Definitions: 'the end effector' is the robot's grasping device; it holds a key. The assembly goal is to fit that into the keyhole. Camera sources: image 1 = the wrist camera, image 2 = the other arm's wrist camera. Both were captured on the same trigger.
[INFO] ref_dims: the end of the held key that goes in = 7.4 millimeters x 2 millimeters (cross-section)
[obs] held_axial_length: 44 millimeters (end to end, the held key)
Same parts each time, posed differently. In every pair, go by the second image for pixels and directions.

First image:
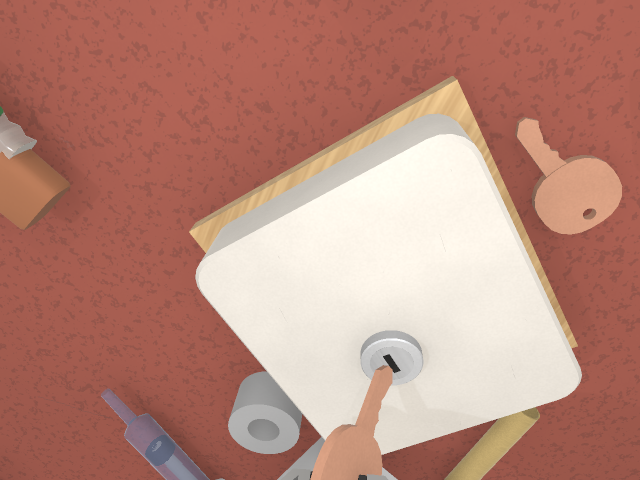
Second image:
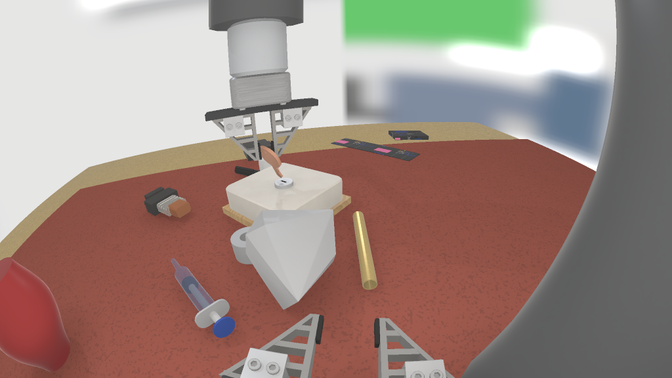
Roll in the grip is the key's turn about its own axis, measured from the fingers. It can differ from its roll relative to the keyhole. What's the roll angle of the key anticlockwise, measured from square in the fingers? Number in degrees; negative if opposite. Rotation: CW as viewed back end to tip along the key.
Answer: +35
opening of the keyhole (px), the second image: (283, 181)

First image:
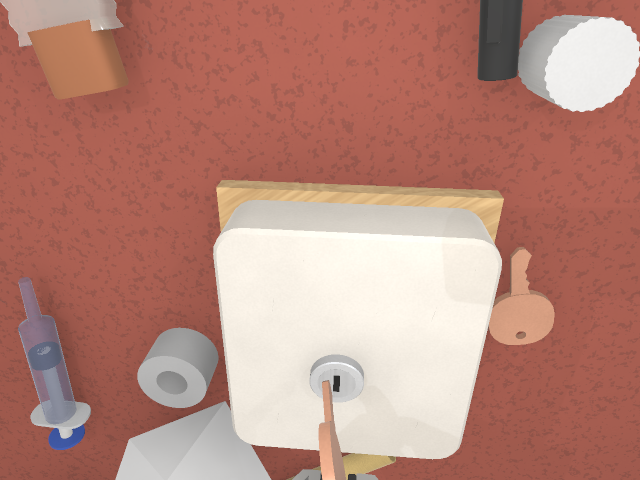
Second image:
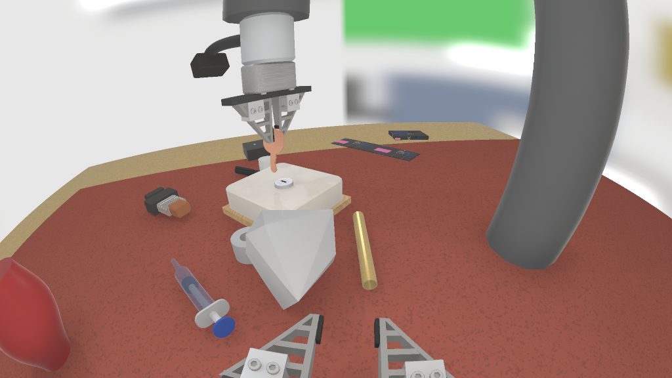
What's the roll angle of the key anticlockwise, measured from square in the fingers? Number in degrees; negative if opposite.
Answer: +13
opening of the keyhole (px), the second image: (283, 181)

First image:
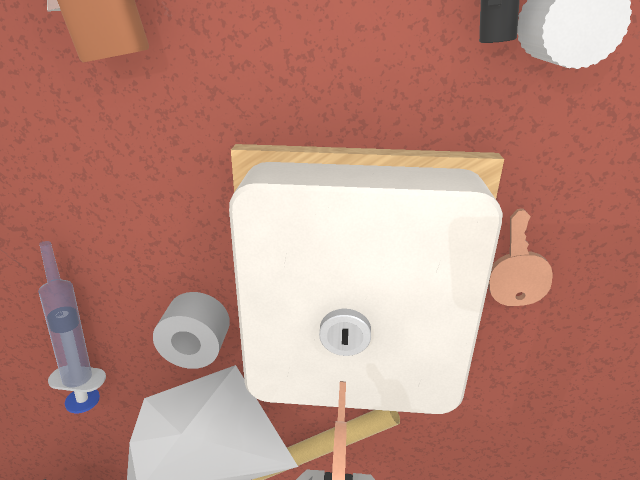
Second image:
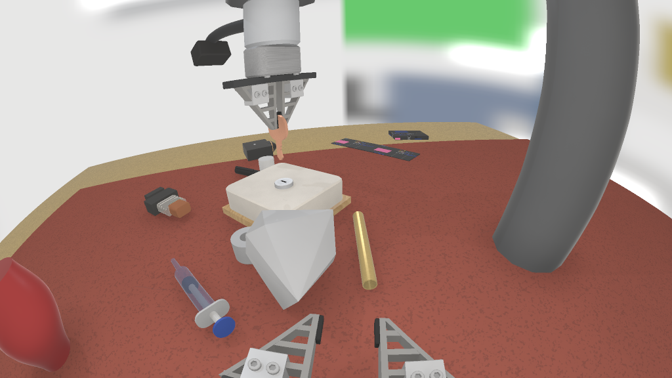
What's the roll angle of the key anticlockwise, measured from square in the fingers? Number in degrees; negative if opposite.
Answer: 0
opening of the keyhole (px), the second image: (283, 181)
